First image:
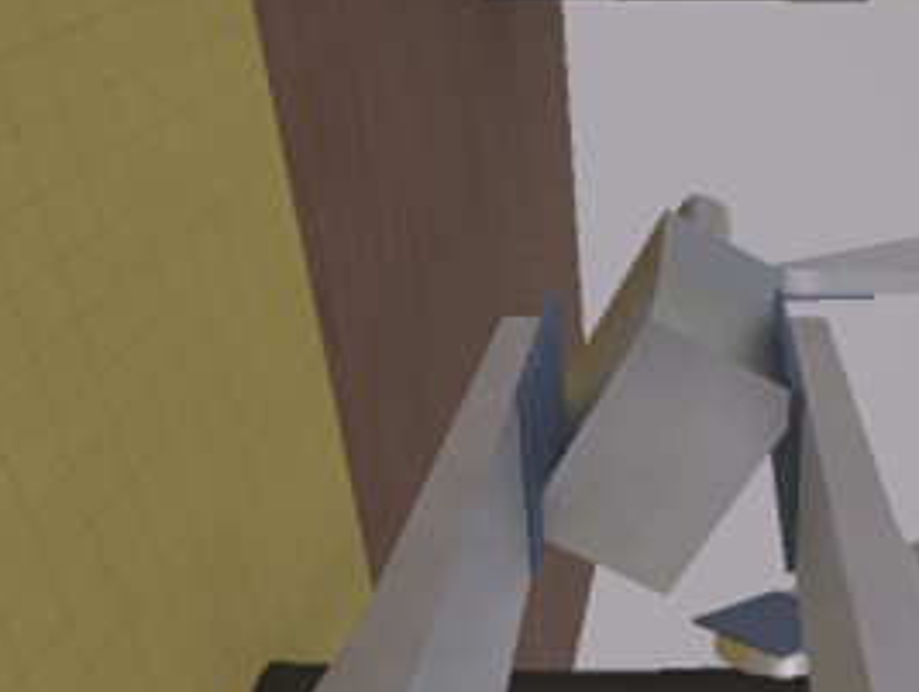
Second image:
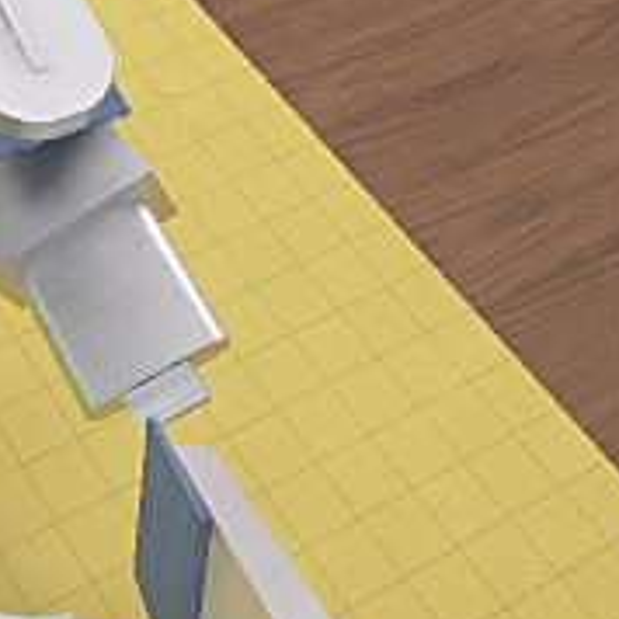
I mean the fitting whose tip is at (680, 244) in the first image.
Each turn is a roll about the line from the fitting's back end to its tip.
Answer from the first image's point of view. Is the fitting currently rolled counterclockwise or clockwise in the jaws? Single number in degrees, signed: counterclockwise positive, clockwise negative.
-30
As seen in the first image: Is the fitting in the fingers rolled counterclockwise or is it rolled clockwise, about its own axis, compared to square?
clockwise
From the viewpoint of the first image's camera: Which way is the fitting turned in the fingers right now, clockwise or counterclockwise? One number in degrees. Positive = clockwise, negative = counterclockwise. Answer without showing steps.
30
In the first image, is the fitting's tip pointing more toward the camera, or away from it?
away
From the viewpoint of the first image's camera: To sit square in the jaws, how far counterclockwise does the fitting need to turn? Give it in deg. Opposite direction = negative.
30
